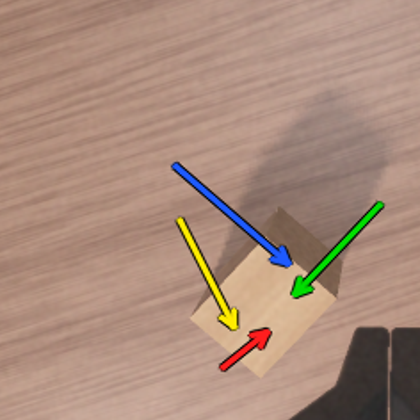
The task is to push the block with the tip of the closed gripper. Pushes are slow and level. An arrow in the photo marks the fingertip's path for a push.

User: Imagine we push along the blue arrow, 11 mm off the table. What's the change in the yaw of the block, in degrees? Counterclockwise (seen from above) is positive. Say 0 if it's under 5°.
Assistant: -45
